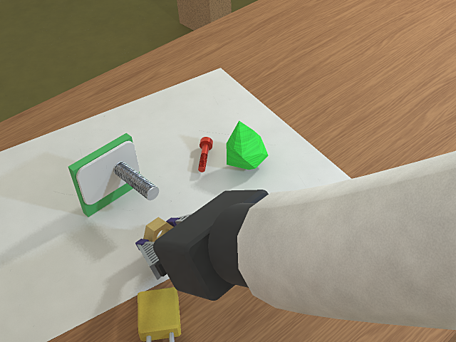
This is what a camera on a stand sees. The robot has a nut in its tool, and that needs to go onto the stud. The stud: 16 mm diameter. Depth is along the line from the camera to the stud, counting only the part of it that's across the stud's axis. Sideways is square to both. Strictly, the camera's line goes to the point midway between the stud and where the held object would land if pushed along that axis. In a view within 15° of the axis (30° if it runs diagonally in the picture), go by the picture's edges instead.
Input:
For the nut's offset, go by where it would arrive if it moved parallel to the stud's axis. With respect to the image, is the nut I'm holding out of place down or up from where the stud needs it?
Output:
down

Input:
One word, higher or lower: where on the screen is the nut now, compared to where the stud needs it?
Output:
lower

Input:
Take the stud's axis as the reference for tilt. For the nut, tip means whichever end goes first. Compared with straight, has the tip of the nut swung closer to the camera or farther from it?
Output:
farther

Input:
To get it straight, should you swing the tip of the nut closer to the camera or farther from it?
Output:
closer
